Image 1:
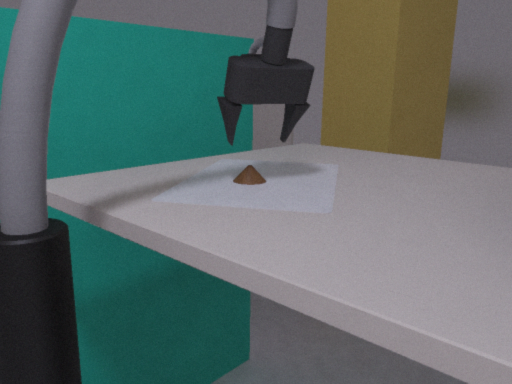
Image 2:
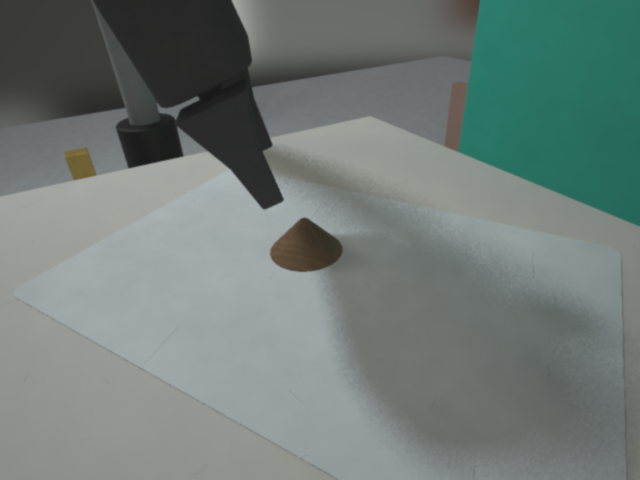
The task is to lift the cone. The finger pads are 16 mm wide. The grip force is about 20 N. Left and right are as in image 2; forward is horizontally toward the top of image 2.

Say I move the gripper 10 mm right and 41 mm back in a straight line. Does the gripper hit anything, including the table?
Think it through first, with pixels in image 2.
Path of the gripper's tip: (269, 173) to (277, 196)
Height above the table: 77 mm to 77 mm
Nothing is in the way.
Answer: No
